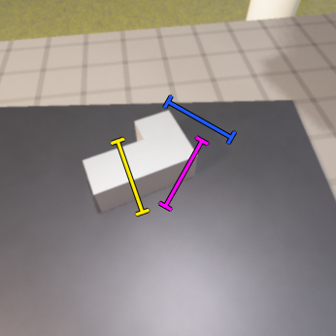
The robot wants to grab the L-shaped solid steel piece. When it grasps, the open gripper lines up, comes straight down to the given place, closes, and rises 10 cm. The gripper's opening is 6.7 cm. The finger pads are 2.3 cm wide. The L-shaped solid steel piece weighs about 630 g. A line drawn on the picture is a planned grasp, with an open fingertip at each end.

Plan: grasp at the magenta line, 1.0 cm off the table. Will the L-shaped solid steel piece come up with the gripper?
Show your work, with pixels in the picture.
Open fingertips: (165, 206) and (201, 140)
Way in: clear.
The fingers overlap it by 1.8 cm from their tips.
They meet a corner or a slope.
That's too steep for friction to hold.
Answer: No
